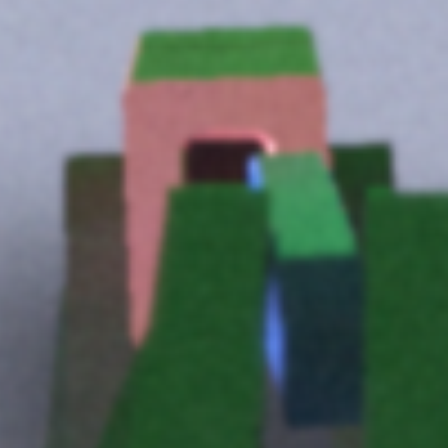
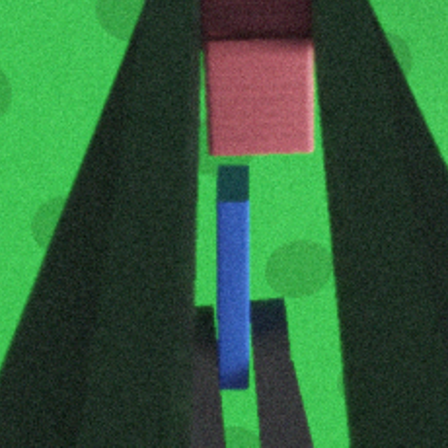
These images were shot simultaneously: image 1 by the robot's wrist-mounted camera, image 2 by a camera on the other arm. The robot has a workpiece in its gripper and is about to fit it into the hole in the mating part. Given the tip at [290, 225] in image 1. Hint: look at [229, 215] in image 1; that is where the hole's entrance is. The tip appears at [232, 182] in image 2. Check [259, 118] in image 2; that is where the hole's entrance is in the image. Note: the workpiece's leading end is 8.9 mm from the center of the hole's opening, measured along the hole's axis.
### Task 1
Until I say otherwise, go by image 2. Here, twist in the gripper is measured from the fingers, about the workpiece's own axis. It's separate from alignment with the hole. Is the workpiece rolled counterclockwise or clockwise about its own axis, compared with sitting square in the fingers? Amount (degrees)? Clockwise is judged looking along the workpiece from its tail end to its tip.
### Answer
4 degrees counterclockwise

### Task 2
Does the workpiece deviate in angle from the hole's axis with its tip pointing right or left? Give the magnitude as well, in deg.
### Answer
2 degrees right

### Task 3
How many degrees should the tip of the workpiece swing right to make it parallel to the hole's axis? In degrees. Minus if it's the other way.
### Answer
-2

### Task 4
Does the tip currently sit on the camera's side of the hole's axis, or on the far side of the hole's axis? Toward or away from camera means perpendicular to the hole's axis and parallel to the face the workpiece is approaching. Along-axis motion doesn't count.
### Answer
Far side

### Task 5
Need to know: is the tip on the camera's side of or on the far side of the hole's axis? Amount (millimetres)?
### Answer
1.1 mm to the far side
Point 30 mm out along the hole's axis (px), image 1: [228, 341]
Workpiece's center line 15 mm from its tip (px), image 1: [307, 286]
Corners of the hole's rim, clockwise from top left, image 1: [182, 139], [268, 135], [274, 290], [189, 294]
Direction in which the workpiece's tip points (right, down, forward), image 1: [-0.11, -0.18, 0.98]
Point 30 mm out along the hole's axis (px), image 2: [266, 338]
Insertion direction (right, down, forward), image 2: [-0.02, -0.93, -0.37]
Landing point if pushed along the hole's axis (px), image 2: [230, 114]
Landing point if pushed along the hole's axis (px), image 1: [287, 194]

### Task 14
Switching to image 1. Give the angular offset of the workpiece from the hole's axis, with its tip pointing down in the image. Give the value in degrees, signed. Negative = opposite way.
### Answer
0
